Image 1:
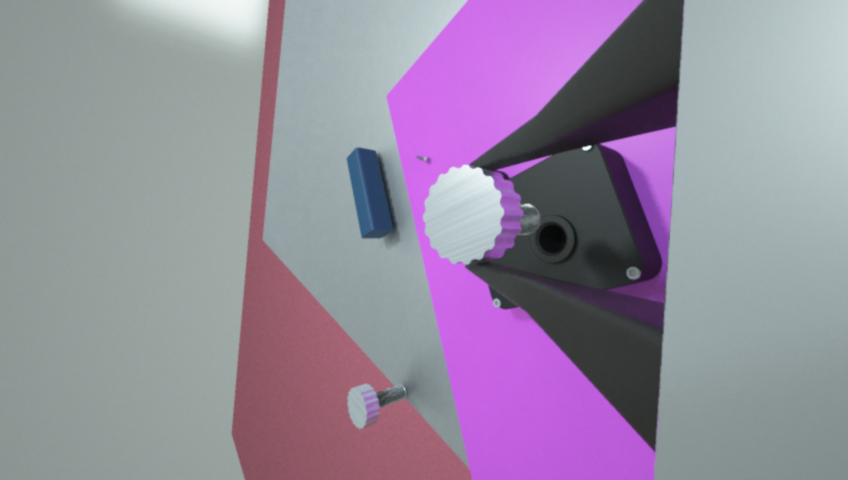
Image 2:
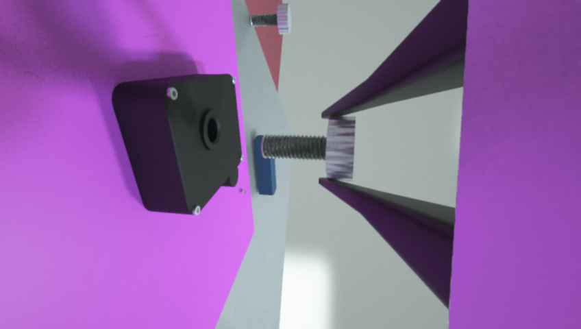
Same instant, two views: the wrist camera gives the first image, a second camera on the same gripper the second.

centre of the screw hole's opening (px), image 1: (550, 238)
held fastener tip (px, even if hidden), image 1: (526, 219)
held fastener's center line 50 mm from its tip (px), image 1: (468, 215)
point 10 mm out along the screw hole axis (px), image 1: (541, 238)
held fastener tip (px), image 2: (265, 146)
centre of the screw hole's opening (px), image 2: (214, 130)
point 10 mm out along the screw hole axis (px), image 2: (227, 130)
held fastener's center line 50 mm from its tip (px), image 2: (343, 148)
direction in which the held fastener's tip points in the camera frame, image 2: [-0.96, -0.05, 0.26]
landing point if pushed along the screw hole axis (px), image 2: (208, 144)
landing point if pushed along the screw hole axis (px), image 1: (564, 221)
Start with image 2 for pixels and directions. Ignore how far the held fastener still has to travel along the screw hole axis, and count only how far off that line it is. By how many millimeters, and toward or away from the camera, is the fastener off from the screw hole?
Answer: 8.9 mm toward the camera.
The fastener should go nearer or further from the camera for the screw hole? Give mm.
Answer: Further, 8.9 mm.
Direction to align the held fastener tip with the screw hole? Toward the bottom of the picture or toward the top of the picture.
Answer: up
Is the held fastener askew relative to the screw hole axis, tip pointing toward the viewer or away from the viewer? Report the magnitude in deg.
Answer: away, 7 degrees
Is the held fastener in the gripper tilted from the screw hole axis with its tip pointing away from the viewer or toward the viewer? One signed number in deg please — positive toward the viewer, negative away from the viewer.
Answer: -7
